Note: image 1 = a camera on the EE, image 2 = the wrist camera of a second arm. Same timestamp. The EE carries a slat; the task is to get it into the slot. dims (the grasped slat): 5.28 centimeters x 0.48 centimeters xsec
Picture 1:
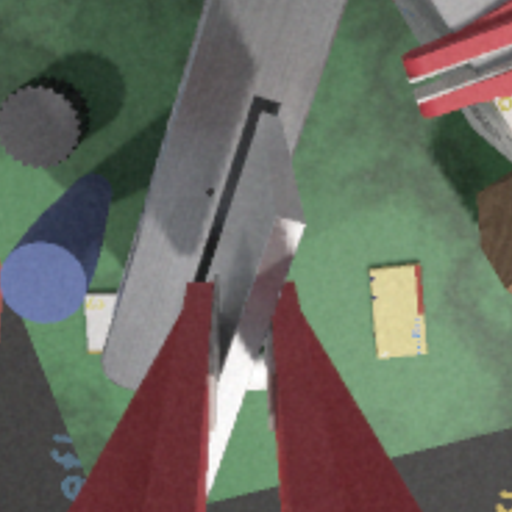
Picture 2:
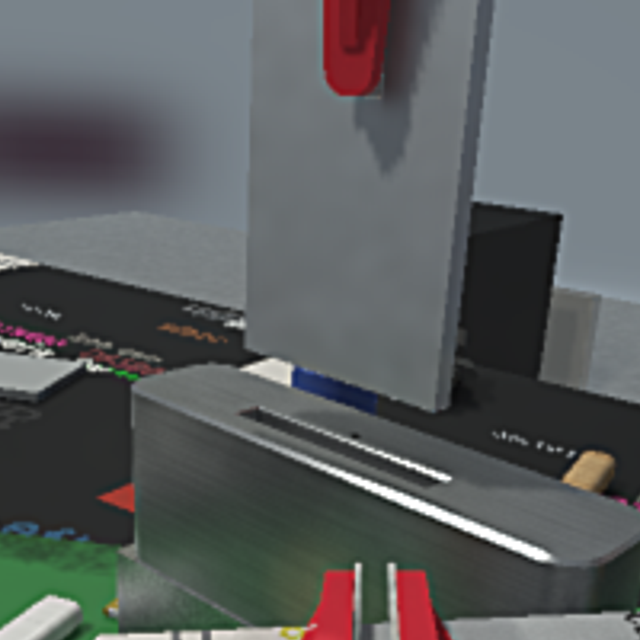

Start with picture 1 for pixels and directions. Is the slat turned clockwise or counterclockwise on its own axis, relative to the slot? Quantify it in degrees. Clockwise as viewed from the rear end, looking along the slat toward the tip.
0°
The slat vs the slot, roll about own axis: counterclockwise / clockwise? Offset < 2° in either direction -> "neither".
neither
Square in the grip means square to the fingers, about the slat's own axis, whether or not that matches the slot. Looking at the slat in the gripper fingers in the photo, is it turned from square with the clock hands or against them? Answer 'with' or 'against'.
with
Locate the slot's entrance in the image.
(234, 199)
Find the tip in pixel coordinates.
(237, 216)
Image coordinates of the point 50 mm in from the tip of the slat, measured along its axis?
(237, 297)
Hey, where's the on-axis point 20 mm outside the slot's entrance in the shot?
(234, 223)
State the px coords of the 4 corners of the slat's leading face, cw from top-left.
(261, 111), (280, 117), (214, 313), (196, 308)
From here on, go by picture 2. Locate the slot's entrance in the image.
(335, 443)
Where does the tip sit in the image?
(339, 376)
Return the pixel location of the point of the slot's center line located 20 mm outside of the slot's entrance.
(340, 353)
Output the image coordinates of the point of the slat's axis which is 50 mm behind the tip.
(356, 121)
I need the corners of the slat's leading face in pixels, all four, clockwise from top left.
(244, 349), (260, 345), (448, 407), (433, 412)
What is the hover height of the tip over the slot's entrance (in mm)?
15 mm
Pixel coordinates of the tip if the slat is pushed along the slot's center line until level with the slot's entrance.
(335, 445)
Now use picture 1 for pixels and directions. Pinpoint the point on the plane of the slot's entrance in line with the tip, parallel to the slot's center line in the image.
(237, 197)
